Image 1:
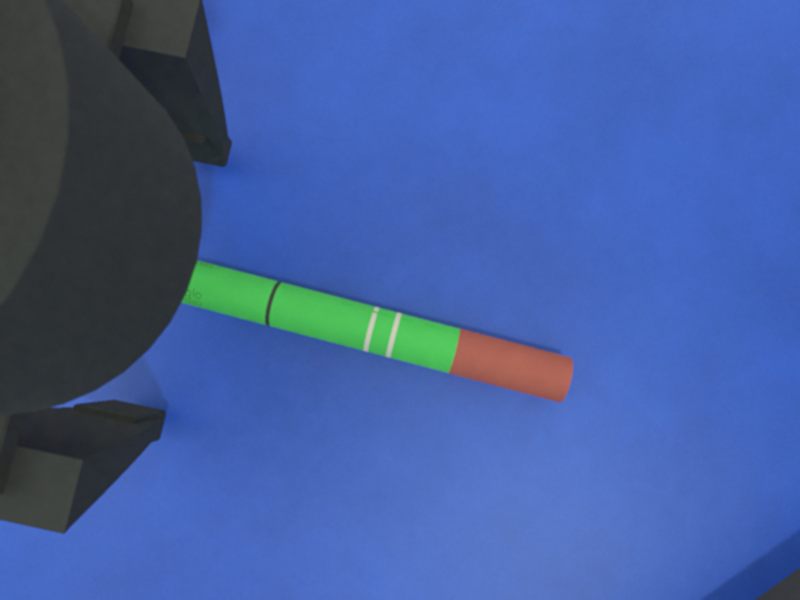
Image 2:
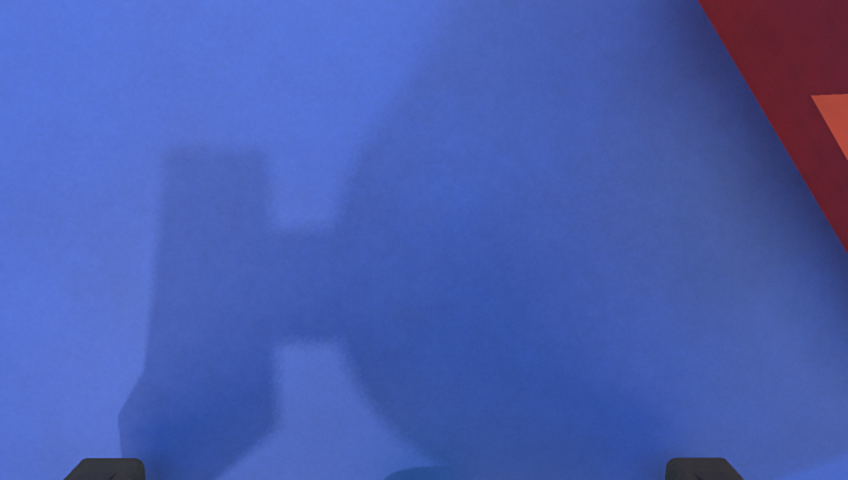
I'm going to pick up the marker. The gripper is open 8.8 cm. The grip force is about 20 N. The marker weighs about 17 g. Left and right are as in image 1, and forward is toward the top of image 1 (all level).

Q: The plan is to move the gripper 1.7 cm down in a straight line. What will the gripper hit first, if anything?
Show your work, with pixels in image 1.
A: Path of the gripper's tip: [169, 281] to [185, 287]
Height above the table: 0.9 cm to -0.7 cm
After 1.0 cm, a finger hits the table at [183, 162].
Answer: The table
